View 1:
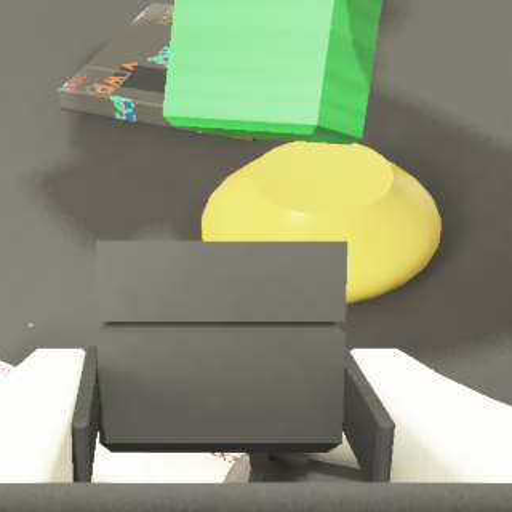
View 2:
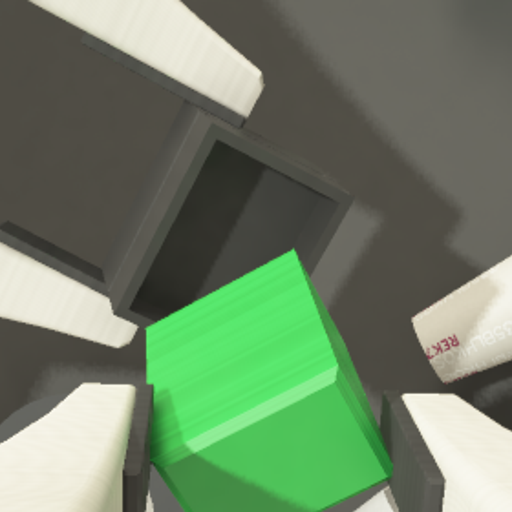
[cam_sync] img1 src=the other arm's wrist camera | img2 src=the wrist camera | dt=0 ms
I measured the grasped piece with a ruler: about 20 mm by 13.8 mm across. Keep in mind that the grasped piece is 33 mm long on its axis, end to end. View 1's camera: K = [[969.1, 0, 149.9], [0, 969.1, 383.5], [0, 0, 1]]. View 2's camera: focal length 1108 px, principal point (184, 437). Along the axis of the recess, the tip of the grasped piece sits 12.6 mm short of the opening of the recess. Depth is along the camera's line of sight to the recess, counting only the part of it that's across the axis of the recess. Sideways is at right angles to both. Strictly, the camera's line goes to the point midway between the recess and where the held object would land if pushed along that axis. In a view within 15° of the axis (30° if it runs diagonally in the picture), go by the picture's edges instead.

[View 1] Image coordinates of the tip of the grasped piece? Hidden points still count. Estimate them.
(261, 135)
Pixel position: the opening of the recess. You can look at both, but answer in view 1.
(215, 241)
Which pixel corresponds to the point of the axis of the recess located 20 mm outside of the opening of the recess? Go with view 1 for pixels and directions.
(217, 68)
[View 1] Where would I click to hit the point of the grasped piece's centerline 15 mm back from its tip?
(278, 4)
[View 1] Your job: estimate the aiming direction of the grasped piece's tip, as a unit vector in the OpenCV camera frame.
[-0.11, 0.98, 0.19]
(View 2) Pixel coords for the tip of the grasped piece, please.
(245, 332)
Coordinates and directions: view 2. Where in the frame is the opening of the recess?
(233, 256)
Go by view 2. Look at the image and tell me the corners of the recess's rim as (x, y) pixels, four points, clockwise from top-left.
(216, 138), (340, 203), (248, 364), (128, 309)
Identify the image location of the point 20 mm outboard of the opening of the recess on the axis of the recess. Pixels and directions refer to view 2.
(264, 304)
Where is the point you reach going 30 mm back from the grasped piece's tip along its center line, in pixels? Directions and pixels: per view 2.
(272, 455)
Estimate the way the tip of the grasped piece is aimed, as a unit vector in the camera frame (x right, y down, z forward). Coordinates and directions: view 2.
[-0.04, -0.49, 0.87]
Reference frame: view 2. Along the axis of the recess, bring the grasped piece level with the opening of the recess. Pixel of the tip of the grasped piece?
(227, 300)
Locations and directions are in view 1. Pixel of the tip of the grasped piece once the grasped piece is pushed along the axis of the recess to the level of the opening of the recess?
(260, 241)
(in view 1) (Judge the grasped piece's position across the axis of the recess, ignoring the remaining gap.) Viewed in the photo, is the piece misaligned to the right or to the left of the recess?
Right
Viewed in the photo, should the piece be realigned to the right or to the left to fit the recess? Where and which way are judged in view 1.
Left
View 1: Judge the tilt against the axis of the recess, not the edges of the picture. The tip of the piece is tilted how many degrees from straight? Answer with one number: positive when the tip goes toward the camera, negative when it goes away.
-2°
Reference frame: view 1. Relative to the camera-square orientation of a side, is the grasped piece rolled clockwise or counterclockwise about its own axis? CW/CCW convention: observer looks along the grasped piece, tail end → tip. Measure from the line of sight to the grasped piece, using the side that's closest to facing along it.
clockwise
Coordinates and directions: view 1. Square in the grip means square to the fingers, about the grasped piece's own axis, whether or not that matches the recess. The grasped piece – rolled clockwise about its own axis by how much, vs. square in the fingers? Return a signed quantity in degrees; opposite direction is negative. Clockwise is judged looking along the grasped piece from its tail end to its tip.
-31
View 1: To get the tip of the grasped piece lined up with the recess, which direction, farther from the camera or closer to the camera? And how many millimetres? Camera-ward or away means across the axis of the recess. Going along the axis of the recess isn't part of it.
closer, 2.6 mm
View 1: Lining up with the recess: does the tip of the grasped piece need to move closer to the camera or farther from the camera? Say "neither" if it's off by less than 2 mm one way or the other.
closer
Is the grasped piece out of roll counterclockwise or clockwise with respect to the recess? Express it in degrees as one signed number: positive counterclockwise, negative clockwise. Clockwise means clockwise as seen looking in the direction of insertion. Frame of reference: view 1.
-33
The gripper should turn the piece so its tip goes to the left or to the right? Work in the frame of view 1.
So the tip goes to the right.
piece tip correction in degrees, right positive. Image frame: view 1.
6
